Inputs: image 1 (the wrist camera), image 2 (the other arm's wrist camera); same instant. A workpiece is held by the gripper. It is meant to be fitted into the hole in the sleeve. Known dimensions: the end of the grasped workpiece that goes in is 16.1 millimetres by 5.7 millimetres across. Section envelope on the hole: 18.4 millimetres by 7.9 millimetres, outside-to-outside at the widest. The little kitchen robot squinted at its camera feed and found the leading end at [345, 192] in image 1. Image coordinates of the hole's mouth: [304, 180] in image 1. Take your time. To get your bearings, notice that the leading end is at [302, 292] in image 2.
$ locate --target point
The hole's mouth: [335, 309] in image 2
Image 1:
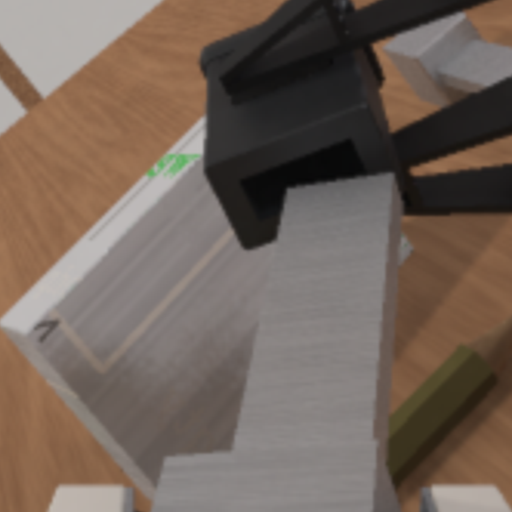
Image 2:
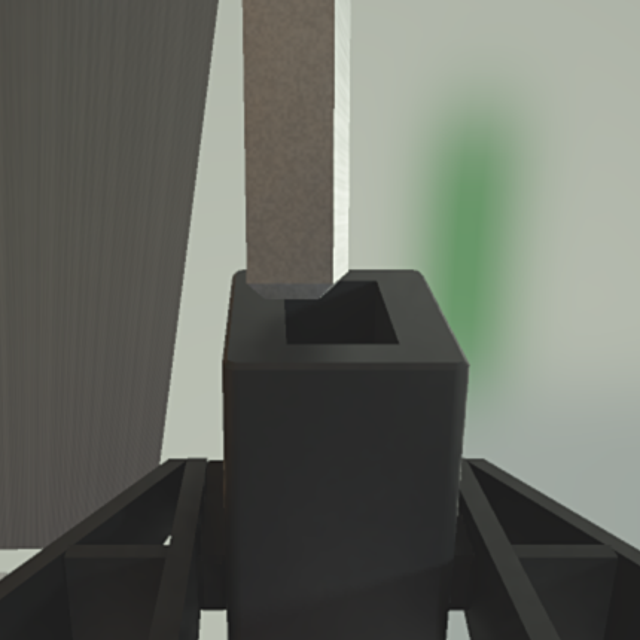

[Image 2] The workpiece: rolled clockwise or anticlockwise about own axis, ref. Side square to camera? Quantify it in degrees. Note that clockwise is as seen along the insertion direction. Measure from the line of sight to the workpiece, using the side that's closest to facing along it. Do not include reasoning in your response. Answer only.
clockwise, 5.6°
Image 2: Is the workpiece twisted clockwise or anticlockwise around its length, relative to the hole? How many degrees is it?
clockwise, 7.2°
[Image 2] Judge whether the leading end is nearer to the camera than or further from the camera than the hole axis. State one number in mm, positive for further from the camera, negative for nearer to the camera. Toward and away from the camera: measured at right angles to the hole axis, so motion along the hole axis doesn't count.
-5
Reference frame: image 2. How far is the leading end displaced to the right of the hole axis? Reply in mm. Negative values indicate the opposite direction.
-3
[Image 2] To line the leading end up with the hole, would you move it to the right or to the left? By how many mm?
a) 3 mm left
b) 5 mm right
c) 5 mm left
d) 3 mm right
d
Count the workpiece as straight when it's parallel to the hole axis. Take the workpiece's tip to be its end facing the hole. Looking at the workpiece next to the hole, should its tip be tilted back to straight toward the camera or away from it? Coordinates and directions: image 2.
Its tip should be tilted back away from the camera.
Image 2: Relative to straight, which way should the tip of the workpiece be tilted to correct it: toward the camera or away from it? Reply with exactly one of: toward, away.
away
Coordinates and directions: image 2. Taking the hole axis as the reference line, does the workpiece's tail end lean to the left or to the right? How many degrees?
left, 1.1°
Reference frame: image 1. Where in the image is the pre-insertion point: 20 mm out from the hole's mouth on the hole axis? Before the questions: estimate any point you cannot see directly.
[312, 253]
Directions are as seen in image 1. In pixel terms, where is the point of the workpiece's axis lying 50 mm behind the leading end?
[310, 446]
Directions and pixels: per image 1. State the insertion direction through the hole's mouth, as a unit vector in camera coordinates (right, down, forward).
[0.05, -0.34, 0.94]
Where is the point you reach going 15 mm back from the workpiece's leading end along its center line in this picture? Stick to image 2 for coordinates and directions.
[301, 67]
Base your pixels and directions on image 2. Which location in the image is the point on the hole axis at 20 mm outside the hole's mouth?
[343, 25]
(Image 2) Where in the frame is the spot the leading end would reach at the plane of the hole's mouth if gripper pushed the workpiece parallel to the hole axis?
[301, 328]
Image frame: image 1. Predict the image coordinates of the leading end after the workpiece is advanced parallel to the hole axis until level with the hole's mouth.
[343, 183]
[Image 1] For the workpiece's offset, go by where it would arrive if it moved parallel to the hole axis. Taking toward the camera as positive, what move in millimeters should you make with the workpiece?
1 mm
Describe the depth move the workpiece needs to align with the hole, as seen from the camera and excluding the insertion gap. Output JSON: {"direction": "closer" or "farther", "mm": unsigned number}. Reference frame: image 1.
{"direction": "closer", "mm": 1}
